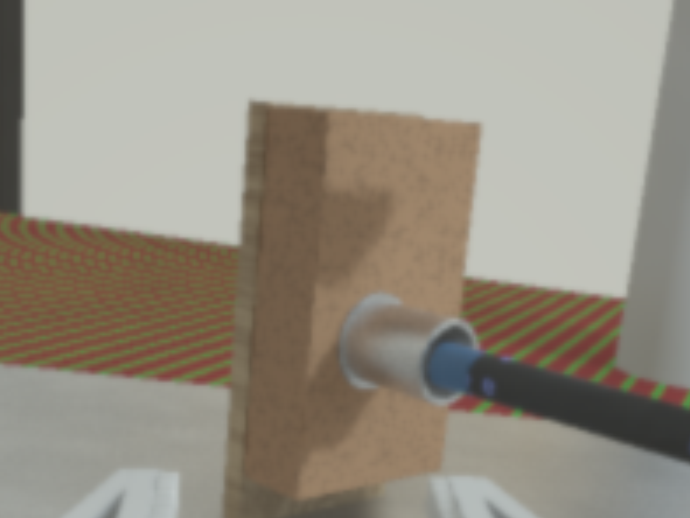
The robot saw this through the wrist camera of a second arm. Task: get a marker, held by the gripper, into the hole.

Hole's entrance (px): [449, 362]
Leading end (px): [441, 363]
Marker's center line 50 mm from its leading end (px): [612, 413]
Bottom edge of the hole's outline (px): [438, 399]
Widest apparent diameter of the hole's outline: 76 px
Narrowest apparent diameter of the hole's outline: 49 px
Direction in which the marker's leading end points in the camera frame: [-0.65, -0.26, 0.71]
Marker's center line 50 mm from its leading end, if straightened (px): [612, 413]
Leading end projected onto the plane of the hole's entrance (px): [441, 363]
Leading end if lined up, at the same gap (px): [450, 363]
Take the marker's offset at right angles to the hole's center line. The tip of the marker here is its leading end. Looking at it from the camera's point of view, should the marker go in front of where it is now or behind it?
behind
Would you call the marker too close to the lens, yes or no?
Yes
